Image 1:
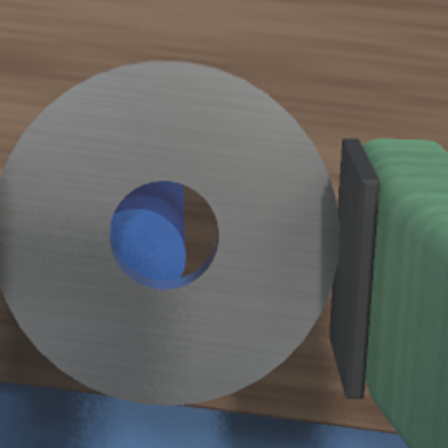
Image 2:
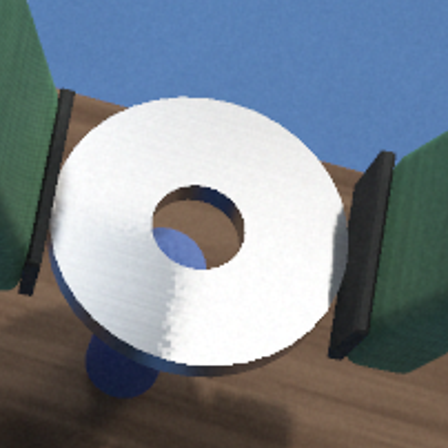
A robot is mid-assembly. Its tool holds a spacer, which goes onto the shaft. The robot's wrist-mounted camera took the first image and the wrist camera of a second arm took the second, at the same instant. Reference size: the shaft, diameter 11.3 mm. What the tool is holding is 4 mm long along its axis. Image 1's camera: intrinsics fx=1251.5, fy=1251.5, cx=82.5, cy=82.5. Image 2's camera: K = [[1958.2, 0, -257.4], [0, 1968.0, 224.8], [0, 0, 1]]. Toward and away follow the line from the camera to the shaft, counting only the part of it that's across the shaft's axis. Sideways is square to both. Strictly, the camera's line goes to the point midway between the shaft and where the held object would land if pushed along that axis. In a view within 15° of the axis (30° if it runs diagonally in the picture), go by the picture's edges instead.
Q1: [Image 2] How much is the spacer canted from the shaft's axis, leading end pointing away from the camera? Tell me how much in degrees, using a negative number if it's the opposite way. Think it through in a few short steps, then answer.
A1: Leading end at x=192, y=241
10 mm back along its center line: x=206, y=208
If it were straight, that would be at x=205, y=213
The difference has a component of 4.8 px further from the camera
At about 7.19 px/mm, that's 4.8 / 7.19 = 0.7 mm
Its tail end leans asin(0.7 / 10) = 4° that way, so its leading end points nearer to the camera
=> -4
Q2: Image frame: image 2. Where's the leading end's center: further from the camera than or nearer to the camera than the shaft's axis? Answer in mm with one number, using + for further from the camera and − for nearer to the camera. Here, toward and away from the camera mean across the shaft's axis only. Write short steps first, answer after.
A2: Image 2: leading end at x=192, y=241, shaft at x=163, y=267
Image 1: leading end at x=164, y=228, shaft at x=136, y=256
Let g be the gap along the axis, d the offset away from image 2's camera, and s the offset to the right in image 2
s ≈ 2.1 mm
In image 2 it looks 4.7 mm out along the axis: 0.38 g + 0.93 d - 0.01 s = 4.7
In image 1 it looks -3.5 mm out along the axis: 0.27 g - 0.95 d + 0.14 s = -3.5
Solving: g = 1.6 mm, d = 4.4 mm
=> +4.4
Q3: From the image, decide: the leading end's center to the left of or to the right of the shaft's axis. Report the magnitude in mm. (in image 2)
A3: Right, 2.1 mm
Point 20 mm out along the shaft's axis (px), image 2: x=187, y=210
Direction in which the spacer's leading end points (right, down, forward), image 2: [0.03, 0.43, 0.90]
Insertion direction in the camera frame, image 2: [0.05, 0.37, 0.93]
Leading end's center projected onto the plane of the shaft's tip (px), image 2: x=190, y=245
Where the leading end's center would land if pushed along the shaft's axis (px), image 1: x=164, y=224
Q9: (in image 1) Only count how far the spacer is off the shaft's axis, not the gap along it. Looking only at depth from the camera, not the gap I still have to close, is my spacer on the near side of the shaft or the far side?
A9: It's on the near side.
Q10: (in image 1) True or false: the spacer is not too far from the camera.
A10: True
